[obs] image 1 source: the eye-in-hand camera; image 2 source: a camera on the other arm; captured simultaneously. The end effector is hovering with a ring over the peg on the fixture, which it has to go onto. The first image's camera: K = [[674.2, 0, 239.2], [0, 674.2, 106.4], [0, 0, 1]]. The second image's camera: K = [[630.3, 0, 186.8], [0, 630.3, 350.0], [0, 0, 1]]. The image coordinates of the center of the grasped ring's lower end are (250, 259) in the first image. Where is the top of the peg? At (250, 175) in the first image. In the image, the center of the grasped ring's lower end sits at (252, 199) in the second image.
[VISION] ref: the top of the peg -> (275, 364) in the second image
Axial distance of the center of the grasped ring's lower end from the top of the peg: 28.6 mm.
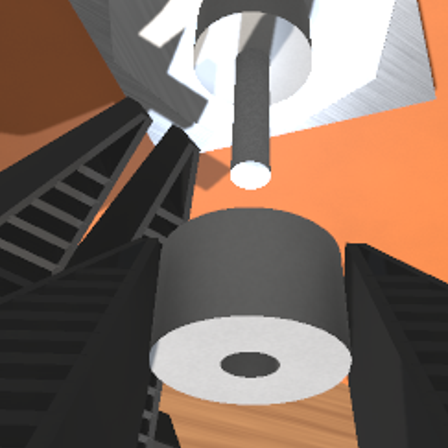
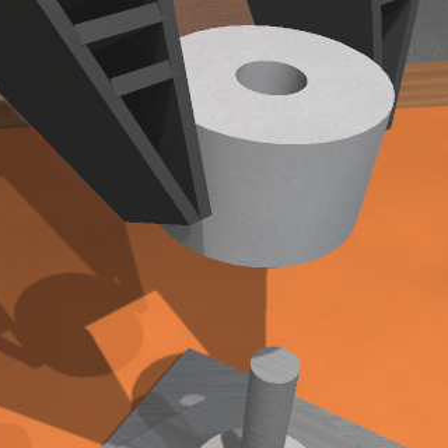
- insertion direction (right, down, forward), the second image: [0.00, 0.68, 0.73]
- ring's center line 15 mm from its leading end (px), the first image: (250, 342)
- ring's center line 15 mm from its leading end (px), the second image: (267, 104)
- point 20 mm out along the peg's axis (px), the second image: (289, 276)
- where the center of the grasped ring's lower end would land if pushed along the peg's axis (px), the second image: (240, 333)
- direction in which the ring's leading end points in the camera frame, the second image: [-0.05, 0.65, 0.76]
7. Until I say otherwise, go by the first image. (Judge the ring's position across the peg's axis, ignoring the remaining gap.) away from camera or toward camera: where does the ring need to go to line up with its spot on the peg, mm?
away from camera, 9.5 mm
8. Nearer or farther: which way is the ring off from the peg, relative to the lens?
Nearer
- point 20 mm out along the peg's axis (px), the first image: (249, 252)
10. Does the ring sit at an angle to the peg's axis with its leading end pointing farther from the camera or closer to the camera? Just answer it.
closer
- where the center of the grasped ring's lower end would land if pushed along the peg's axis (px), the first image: (252, 144)
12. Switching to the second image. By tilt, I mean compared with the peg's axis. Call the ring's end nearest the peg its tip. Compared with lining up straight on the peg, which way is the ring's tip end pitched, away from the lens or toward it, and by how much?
Away from the lens, 2.1°
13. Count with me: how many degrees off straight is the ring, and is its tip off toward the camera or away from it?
2.1 degrees, away from the camera.
